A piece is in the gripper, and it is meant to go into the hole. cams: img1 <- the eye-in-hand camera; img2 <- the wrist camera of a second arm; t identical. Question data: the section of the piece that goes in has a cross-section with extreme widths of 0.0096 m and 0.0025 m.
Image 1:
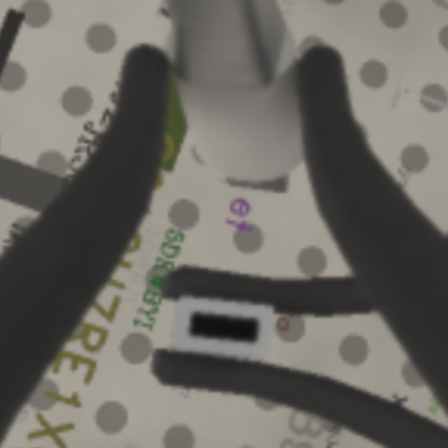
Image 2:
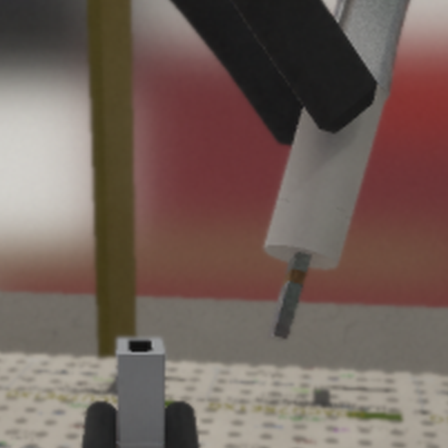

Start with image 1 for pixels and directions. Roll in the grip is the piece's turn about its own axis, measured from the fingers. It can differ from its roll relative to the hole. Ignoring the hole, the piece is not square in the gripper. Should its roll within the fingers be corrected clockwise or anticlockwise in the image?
Anticlockwise
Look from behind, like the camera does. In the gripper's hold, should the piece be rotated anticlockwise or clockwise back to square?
It should be rotated anticlockwise by 11 degrees.
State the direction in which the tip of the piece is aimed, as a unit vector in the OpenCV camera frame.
[0.07, 0.47, 0.88]
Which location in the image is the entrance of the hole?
[224, 327]
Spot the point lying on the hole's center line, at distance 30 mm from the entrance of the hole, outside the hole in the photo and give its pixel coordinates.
[238, 320]
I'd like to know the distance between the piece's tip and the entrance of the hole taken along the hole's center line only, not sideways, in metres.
0.0015
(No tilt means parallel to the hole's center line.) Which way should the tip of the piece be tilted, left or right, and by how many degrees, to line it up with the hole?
Left, 10 degrees
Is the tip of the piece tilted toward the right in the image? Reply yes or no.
yes
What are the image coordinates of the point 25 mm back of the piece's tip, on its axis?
[243, 108]
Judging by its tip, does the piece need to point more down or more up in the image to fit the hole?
up
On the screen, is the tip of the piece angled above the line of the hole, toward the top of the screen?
No
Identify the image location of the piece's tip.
[259, 183]
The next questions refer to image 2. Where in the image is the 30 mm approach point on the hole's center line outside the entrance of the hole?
[139, 164]
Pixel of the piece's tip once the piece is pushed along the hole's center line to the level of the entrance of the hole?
[276, 347]
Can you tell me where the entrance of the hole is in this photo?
[140, 345]
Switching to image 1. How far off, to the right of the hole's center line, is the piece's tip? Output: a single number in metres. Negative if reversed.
0.0053
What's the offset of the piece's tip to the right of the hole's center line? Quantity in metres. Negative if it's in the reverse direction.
0.0053
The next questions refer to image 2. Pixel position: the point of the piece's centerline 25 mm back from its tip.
[318, 194]
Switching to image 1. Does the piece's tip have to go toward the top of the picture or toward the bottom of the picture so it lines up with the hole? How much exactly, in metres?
0.0229 m down
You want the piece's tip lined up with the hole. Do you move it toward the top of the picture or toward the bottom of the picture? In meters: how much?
0.0229 m down
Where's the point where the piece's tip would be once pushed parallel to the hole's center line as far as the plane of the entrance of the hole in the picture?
[258, 184]
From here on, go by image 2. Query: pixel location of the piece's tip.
[277, 338]
